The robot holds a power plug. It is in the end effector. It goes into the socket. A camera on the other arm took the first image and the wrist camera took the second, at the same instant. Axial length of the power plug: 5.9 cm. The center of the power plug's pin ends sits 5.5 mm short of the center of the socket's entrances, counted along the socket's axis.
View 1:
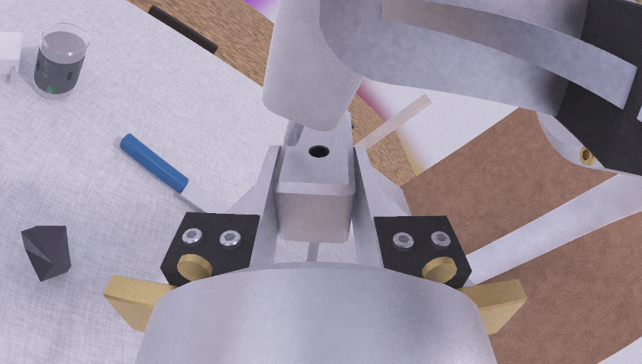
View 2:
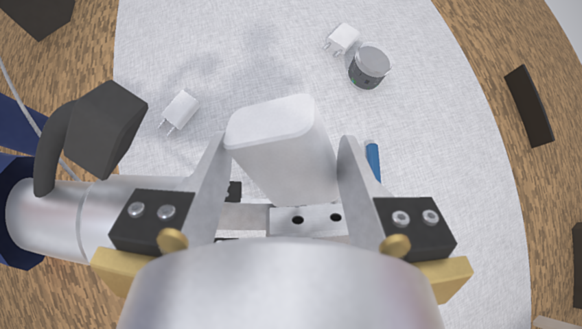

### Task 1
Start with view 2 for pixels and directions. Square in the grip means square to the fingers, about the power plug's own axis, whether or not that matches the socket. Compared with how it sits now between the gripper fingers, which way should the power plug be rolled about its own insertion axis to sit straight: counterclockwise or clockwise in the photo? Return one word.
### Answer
counterclockwise

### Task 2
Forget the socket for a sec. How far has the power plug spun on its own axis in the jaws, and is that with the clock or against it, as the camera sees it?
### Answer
4.8 degrees with the clock

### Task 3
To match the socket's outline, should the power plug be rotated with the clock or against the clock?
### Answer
against

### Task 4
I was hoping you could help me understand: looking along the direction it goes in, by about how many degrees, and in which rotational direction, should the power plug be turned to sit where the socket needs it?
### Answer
11.9° counterclockwise

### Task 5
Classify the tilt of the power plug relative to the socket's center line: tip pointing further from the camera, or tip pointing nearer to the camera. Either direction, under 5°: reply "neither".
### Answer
Further

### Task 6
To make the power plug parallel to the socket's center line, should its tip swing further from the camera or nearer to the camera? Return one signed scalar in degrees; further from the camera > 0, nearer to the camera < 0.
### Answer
-19.7

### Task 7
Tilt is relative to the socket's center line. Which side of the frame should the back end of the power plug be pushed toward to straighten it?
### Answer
Right

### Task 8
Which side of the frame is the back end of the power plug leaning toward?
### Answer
Left

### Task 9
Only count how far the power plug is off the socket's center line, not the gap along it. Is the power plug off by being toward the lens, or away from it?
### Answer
Away from the lens, 5.8 mm.
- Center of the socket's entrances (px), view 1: (320, 133)
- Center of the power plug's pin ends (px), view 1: (301, 118)
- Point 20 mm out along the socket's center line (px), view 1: (322, 74)
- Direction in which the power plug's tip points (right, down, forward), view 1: [-0.26, 0.43, 0.87]
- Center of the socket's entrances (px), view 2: (317, 218)
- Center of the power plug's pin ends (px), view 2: (315, 202)
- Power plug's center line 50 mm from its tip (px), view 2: (276, 137)
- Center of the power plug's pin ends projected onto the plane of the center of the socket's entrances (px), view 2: (315, 210)
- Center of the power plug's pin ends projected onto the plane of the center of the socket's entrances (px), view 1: (302, 133)

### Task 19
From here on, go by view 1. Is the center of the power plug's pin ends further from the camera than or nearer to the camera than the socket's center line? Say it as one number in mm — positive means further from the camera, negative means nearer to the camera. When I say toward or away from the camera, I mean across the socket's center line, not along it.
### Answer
0.4
